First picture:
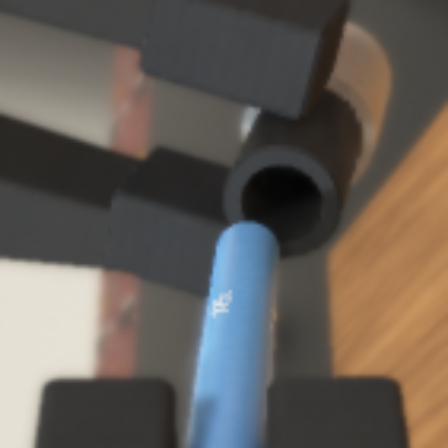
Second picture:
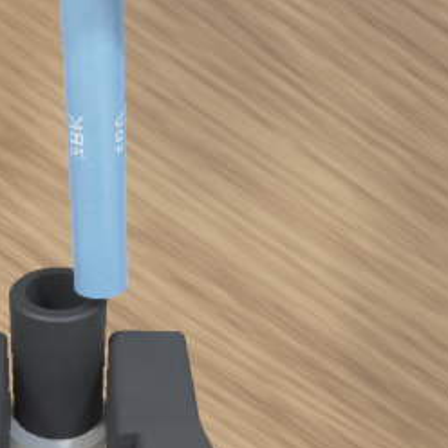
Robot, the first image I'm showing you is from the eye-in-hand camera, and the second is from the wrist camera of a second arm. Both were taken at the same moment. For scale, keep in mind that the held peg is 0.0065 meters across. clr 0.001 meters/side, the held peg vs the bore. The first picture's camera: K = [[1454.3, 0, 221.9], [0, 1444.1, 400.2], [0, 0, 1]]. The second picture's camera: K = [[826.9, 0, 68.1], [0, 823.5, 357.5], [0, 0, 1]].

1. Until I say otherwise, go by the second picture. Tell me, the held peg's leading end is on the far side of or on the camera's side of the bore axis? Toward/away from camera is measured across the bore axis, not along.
camera's side

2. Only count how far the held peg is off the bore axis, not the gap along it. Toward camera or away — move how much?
2 mm away from the camera.

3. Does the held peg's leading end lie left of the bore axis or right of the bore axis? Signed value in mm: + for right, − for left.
5

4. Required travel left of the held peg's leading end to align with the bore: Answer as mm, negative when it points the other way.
5

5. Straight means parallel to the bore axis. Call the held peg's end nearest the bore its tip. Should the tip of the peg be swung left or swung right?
It should be swung left.

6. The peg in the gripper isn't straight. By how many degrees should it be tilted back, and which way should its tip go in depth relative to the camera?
6.5°, tip away from the camera

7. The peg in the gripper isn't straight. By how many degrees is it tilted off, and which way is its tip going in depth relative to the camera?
6.5°, tip toward the camera
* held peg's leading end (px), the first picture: (247, 251)
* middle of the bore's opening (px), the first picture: (281, 204)
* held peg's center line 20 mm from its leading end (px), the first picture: (238, 335)
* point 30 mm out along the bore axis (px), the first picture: (230, 336)
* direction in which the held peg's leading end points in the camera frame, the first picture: [0.06, -0.47, 0.88]
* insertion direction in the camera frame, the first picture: [0.18, -0.49, 0.85]
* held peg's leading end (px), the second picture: (100, 286)
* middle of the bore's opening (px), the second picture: (58, 291)
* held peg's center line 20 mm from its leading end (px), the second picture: (95, 123)
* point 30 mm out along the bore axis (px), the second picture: (58, 47)
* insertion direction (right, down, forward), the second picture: [-0.01, 0.79, 0.61]
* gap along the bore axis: 2 mm
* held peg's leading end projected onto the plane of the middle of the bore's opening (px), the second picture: (100, 300)
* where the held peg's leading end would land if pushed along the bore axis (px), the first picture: (251, 243)
